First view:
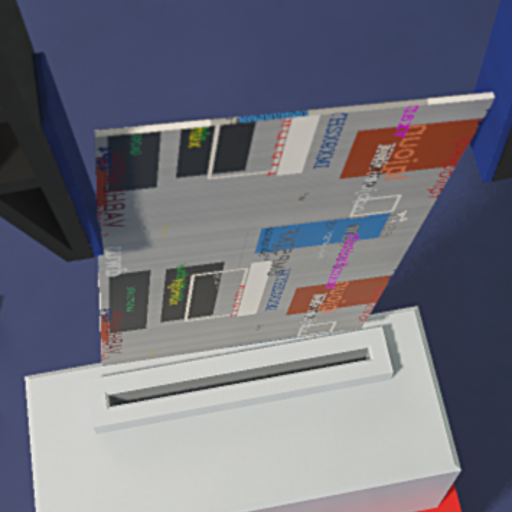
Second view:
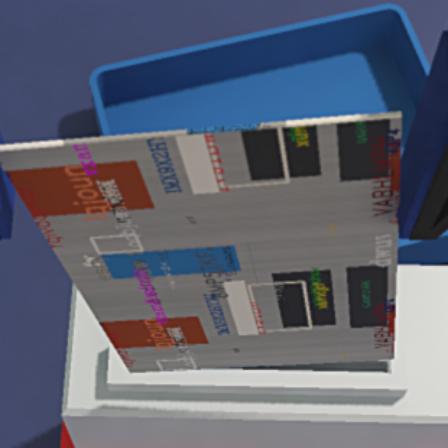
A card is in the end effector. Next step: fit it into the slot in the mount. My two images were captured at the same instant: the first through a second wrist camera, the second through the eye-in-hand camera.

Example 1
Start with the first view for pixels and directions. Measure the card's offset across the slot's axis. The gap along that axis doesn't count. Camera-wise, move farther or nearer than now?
Nearer
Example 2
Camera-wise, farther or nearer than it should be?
Farther
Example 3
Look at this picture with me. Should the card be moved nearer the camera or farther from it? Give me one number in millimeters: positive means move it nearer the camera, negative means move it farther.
+3.7 mm
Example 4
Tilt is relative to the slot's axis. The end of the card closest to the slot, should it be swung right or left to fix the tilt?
It should be swung right.
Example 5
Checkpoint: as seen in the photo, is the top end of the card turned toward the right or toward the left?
right
